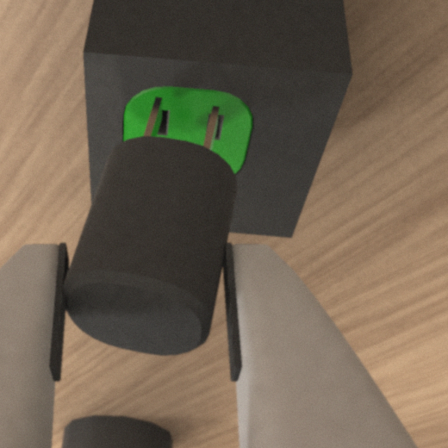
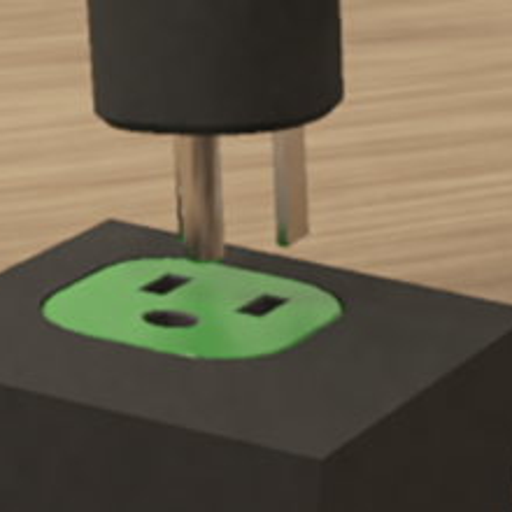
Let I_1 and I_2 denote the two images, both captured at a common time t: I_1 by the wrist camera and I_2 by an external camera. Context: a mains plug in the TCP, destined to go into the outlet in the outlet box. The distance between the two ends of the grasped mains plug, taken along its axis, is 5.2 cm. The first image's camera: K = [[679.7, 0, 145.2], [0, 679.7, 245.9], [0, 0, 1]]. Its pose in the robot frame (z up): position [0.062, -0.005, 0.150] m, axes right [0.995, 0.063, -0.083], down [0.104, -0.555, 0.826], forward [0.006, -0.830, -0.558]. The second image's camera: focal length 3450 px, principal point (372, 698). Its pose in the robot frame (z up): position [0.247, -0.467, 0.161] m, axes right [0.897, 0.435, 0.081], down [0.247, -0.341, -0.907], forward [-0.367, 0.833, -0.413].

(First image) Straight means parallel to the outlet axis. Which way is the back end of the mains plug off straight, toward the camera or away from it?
Toward the camera, by 2°.
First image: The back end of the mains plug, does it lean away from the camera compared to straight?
No
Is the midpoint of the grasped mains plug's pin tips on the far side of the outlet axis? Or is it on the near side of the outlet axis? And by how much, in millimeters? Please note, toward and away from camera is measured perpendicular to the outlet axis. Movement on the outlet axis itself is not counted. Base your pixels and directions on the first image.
Near side, 9 mm
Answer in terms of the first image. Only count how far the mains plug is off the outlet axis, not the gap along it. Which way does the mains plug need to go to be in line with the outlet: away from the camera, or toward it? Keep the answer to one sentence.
It needs to go away from the camera.
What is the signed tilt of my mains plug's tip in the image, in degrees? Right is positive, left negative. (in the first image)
8°
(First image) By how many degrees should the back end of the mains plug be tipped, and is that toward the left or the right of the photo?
8°, toward the right.
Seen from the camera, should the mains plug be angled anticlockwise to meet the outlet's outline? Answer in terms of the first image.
No
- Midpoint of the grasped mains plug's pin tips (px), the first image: (185, 127)
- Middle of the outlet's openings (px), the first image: (185, 139)
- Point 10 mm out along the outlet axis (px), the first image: (183, 171)
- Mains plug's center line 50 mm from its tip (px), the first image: (135, 313)
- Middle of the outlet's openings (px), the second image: (194, 305)
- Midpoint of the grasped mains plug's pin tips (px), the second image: (226, 249)
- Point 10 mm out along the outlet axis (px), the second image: (199, 222)
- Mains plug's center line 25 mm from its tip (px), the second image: (215, 35)
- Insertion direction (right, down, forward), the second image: [-0.08, 0.91, 0.41]
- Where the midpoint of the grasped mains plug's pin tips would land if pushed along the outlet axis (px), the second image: (223, 286)
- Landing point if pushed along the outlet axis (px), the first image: (186, 113)
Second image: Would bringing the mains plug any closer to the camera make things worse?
No
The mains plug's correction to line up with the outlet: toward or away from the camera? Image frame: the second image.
Toward
